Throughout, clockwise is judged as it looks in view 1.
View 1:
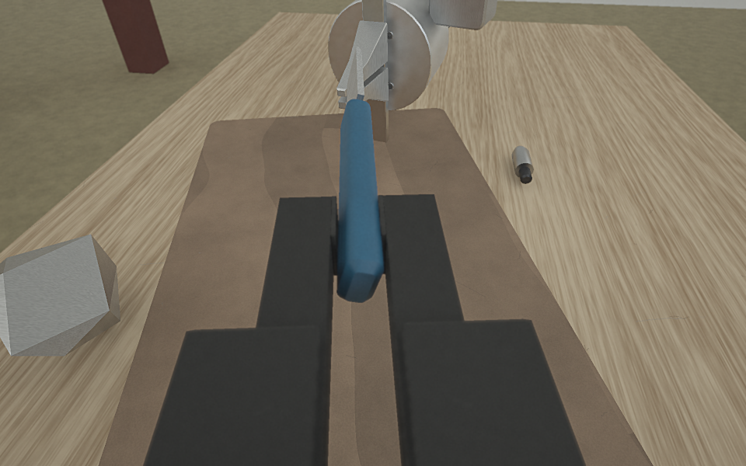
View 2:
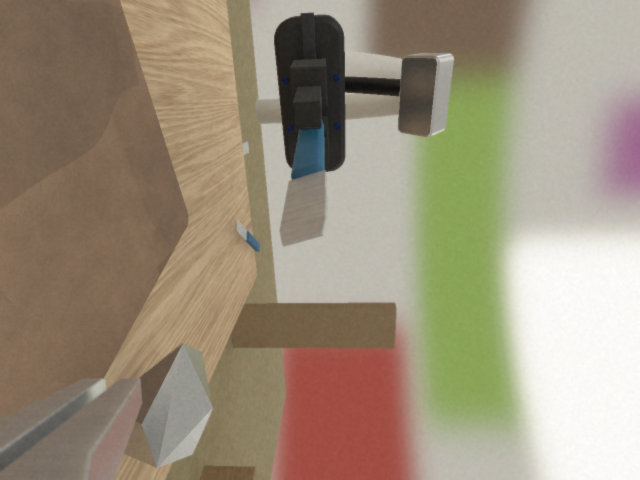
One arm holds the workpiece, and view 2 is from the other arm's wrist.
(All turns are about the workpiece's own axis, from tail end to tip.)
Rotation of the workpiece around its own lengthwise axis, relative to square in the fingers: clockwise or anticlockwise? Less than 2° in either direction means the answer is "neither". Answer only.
Clockwise

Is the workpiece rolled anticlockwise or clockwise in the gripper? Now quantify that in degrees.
16° clockwise

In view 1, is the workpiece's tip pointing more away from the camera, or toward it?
Away
